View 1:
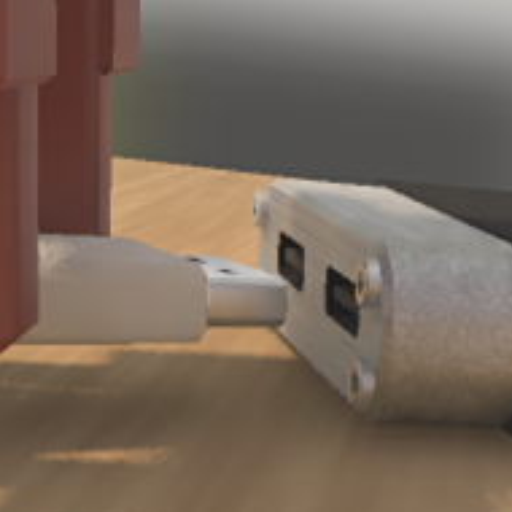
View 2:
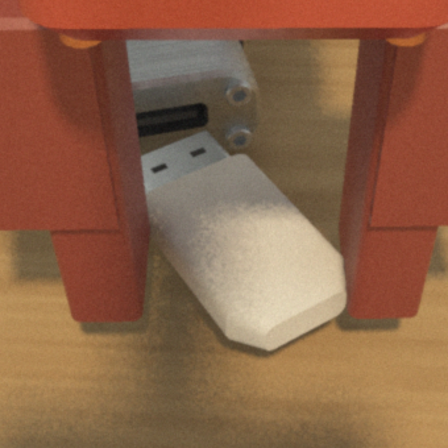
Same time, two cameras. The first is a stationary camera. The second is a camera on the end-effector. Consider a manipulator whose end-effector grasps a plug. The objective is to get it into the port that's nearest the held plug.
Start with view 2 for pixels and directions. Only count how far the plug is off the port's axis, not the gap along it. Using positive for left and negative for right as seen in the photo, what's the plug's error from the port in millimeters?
+0.8 mm

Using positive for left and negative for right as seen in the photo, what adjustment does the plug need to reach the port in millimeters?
-0.8 mm

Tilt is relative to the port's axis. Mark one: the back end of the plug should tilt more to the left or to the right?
left

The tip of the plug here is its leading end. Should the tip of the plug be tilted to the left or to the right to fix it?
The tip should be tilted to the right.

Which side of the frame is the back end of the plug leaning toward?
Right
